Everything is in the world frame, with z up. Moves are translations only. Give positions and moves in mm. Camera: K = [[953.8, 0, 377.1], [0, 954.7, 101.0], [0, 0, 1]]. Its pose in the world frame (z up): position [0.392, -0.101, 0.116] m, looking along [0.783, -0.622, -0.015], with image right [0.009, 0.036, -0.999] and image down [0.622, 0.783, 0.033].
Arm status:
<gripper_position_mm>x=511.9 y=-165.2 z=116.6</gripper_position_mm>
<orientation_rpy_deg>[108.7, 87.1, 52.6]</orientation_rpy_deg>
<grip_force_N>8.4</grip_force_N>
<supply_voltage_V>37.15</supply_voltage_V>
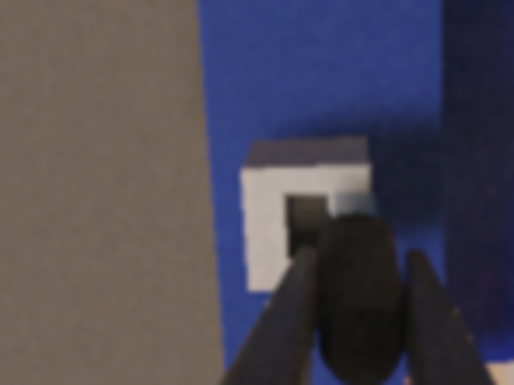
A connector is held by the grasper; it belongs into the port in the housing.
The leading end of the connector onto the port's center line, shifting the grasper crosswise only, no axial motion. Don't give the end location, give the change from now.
x=0.8 y=0.6 z=7.8
